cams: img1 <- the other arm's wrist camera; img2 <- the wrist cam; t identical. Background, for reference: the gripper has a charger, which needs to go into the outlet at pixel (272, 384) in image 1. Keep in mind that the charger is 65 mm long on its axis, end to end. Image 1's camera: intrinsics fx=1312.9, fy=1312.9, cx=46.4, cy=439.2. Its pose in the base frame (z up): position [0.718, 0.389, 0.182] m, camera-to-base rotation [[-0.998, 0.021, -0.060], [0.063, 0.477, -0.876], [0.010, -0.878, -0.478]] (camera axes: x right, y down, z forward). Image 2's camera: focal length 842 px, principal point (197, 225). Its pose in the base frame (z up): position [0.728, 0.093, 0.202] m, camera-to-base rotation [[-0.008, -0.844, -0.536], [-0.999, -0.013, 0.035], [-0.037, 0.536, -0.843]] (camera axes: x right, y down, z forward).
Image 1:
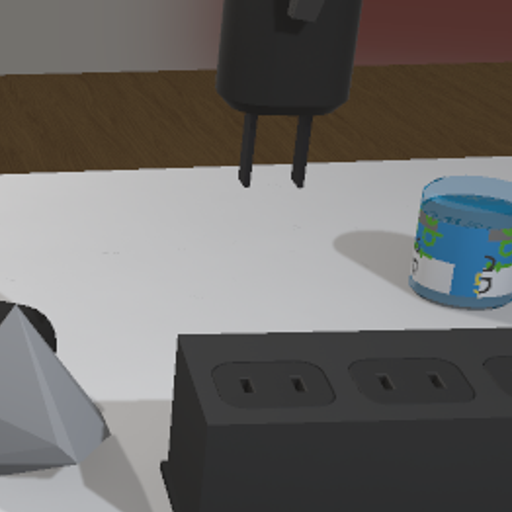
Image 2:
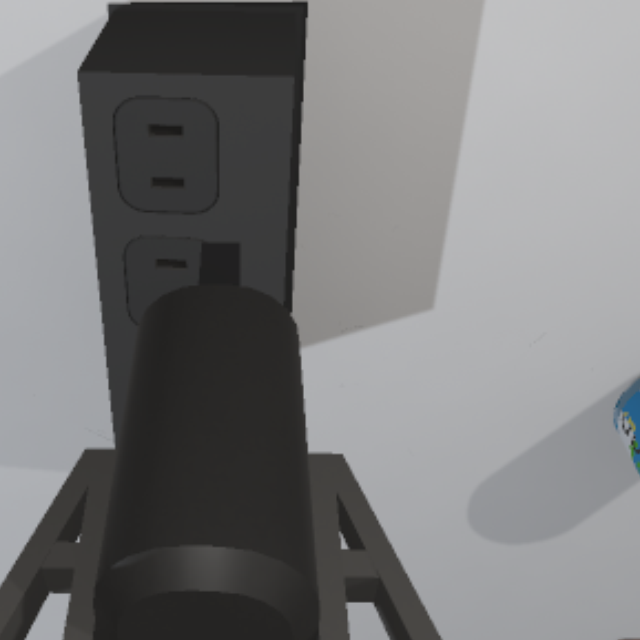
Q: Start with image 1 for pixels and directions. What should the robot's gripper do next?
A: Tilt the charger's back end 4° nearer to the camera, pivoting on its leading end. Shift the charger 6.2 mm to the right and 14.5 mm nearer to the camera. Then push it straight in.
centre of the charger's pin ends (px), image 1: (270, 184)
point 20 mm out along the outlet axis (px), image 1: (282, 310)
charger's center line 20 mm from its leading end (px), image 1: (280, 99)
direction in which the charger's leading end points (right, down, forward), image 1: [-0.03, 0.87, 0.49]
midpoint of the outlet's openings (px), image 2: (167, 157)
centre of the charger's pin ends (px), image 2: (221, 275)
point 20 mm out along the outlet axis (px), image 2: (152, 205)
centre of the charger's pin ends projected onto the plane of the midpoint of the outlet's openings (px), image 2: (239, 151)
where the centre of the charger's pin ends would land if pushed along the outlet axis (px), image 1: (251, 353)
